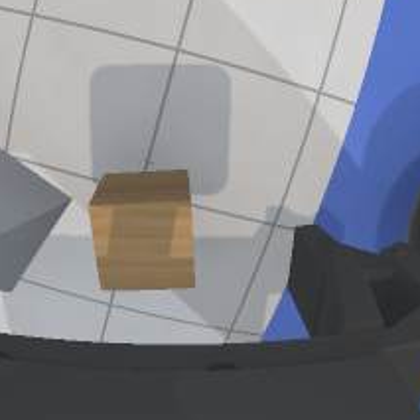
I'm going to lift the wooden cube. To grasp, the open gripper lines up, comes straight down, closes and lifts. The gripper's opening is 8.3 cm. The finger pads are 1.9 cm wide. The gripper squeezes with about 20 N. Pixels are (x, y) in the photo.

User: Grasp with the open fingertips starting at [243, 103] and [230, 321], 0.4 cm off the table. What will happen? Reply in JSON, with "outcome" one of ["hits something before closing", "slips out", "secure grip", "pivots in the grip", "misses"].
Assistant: {"outcome": "misses"}
